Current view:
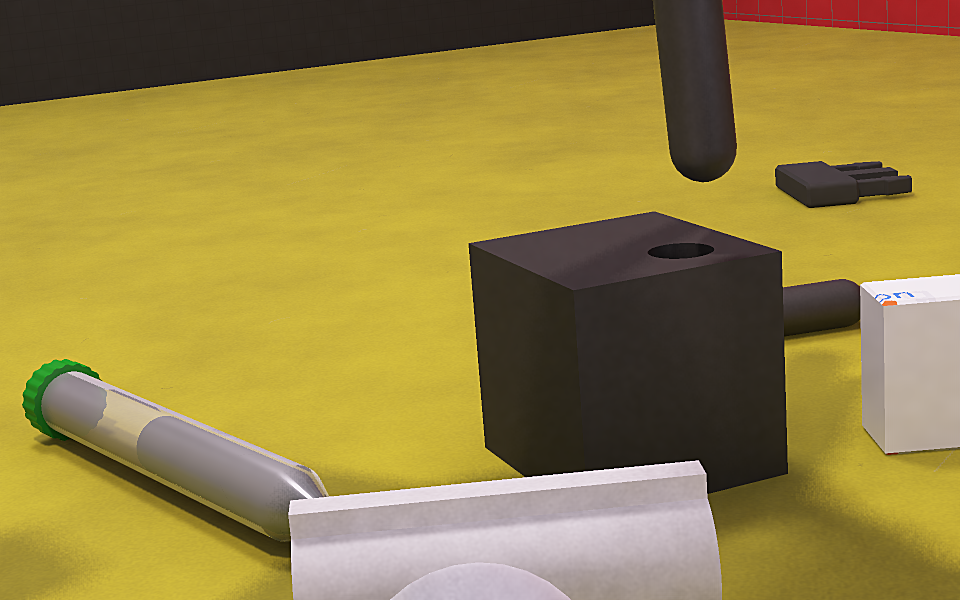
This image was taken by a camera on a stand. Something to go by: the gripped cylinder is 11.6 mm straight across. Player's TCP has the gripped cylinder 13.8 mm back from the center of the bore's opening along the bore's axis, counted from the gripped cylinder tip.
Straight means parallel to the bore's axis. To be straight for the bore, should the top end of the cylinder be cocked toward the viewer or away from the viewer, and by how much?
Toward the viewer, 2.2°
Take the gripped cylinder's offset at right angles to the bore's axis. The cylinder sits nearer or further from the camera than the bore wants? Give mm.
Nearer, 6 mm.
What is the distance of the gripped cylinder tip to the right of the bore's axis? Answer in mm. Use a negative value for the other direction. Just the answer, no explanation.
5
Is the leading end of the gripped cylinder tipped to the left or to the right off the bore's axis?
right
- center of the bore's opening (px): [680, 250]
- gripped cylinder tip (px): [706, 181]
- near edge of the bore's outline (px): [680, 258]
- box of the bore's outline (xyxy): [647, 243, 714, 258]
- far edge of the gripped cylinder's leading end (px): [706, 180]
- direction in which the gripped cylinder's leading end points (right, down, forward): [0.14, 0.97, 0.21]
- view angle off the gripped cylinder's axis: 81.2 degrees
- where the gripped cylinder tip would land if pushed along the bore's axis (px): [709, 257]
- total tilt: 4.3 degrees
